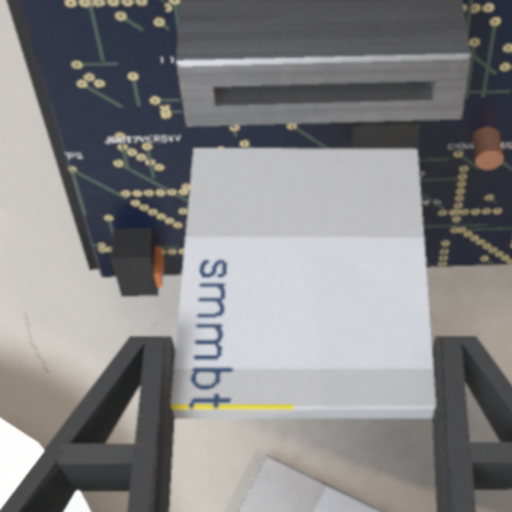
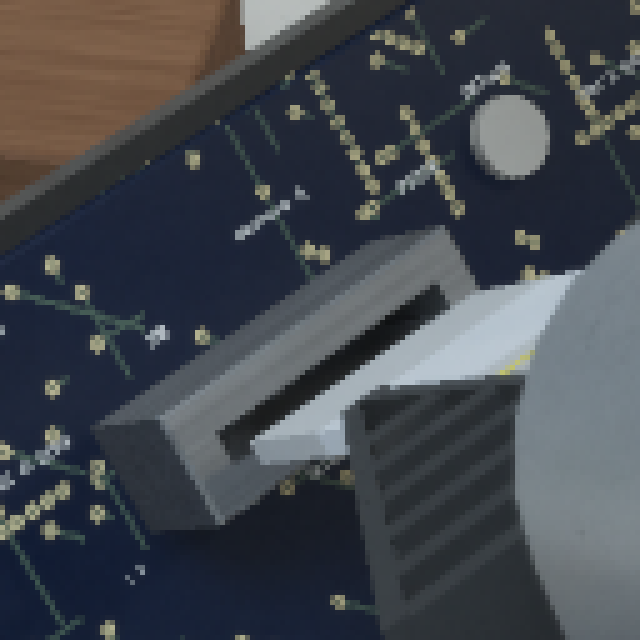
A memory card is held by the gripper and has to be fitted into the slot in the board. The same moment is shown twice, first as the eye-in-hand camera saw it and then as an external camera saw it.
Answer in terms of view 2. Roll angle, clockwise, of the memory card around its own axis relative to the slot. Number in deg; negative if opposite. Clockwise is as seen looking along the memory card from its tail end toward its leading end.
1
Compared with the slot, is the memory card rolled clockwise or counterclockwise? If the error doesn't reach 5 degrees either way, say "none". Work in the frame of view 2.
none
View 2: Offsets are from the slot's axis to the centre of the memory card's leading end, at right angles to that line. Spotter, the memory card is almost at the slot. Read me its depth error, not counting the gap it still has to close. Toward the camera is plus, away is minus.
+2.2 mm
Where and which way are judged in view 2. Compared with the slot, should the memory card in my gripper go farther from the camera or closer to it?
It should go farther from the camera.
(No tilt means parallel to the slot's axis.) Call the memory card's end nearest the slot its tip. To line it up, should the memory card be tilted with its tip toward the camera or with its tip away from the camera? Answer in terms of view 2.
Tilt it 2° with its tip toward the camera.
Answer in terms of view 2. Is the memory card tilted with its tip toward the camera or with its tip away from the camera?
It's tilted 2° with its tip away from the camera.
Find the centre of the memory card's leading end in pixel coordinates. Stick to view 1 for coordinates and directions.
(305, 154)
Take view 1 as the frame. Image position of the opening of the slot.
(324, 93)
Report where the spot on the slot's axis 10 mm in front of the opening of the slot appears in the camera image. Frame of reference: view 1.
(328, 160)
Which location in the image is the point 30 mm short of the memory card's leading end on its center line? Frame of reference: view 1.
(303, 394)
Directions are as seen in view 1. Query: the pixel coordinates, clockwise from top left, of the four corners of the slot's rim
(212, 86), (435, 81), (433, 100), (215, 105)
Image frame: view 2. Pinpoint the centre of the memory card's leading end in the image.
(369, 377)
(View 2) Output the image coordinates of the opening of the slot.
(337, 371)
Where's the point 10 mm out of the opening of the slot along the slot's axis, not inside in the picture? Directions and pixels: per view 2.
(396, 361)
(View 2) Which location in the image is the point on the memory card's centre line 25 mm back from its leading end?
(522, 350)
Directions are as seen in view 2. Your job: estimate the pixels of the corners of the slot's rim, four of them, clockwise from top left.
(215, 433), (436, 281), (453, 312), (234, 465)
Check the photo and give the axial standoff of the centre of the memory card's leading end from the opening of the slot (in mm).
9.0 mm
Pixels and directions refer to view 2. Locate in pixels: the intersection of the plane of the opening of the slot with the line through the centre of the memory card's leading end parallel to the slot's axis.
(316, 385)
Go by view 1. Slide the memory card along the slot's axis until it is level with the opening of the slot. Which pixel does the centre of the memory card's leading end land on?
(303, 93)
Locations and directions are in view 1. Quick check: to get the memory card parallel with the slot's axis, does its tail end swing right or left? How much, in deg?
right, 2 degrees
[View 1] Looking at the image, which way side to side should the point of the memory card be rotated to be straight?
Left
